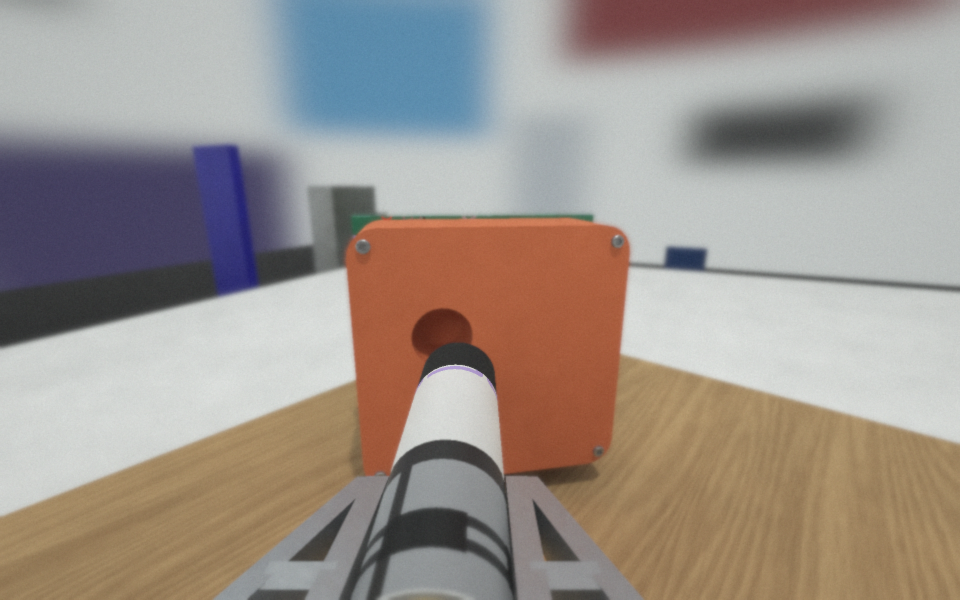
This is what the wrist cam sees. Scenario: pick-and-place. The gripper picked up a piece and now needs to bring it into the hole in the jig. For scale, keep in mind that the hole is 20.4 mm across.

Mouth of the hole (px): (442, 337)
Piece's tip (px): (458, 375)
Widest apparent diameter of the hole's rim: 61 px
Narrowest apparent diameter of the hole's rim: 57 px
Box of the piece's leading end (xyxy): [422, 342, 494, 407]
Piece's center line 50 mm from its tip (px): (441, 539)
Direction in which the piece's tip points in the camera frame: [-0.01, -0.26, 0.96]
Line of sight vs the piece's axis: 25.8°
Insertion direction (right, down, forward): [-0.18, -0.26, 0.95]
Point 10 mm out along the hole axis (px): (445, 348)
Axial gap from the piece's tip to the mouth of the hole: 34 mm
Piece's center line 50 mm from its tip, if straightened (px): (505, 535)
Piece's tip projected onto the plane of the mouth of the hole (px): (445, 331)

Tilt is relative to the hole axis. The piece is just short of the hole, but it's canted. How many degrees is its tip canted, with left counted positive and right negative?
-9.7°

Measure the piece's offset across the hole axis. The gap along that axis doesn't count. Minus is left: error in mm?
2 mm

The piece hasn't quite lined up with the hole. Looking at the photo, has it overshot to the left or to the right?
It has overshot to the right.

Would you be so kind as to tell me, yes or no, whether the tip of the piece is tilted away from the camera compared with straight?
Yes

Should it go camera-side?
No.

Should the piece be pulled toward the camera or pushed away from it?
pushed
